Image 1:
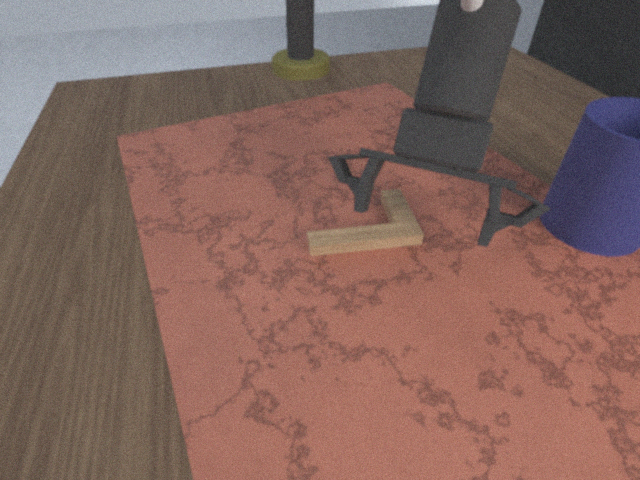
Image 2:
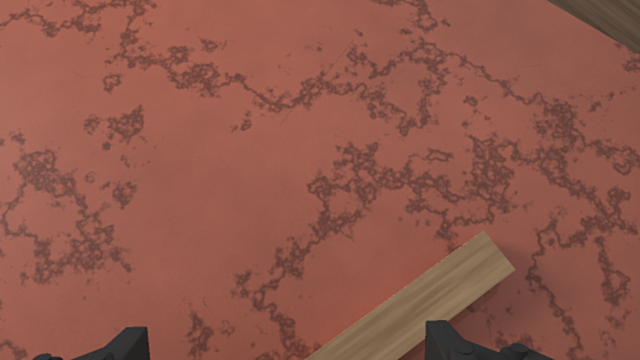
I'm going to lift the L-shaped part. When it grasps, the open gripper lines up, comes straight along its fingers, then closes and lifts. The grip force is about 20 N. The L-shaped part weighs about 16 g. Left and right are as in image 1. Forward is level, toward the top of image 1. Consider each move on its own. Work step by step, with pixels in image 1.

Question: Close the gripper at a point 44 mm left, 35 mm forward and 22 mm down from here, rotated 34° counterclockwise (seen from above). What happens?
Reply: Open fingertips: [307, 225] and [405, 214]
Their height above the table: 3 mm
Way in: a finger hits the L-shaped part at [404, 197].
Answer: A finger hits the L-shaped part on the way in.

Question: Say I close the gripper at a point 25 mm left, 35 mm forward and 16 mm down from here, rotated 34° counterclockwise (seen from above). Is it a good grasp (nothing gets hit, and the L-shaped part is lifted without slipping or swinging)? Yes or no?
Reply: Open fingertips: [329, 220] and [428, 208]
Their height above the table: 9 mm
Way in: clear.
The fingers overlap it by 7 mm from their tips.
Width at the pads: 18 mm
Once gripped, the pads press on it head-on.
Weight: about 16 g
Center of mass: [376, 228]
The pads can hold that.
Answer: Yes

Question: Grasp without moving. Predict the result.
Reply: Open fingertips: [364, 212] and [477, 242]
Their height above the table: 25 mm
Way in: clear.
Between the pads: nothing. They close 11 mm short of it.
Answer: The fingers miss it, and close on air.
